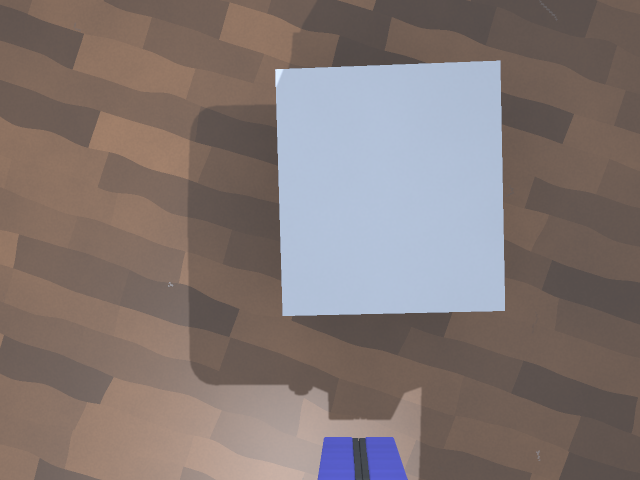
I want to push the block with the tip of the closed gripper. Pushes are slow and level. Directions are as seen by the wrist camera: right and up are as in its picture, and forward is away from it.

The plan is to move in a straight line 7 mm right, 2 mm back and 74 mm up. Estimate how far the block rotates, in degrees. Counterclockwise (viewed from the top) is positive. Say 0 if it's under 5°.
0

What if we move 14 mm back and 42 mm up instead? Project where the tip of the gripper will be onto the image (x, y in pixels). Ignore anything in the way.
(363, 323)
